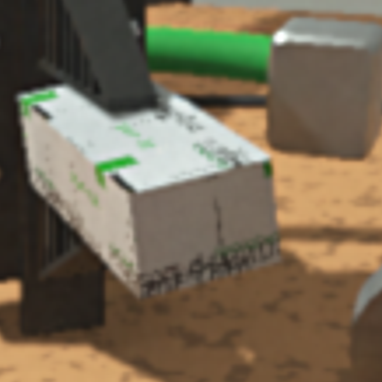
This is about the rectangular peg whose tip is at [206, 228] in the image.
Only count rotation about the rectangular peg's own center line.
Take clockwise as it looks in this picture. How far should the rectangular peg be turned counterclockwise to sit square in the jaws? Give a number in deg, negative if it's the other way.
-8
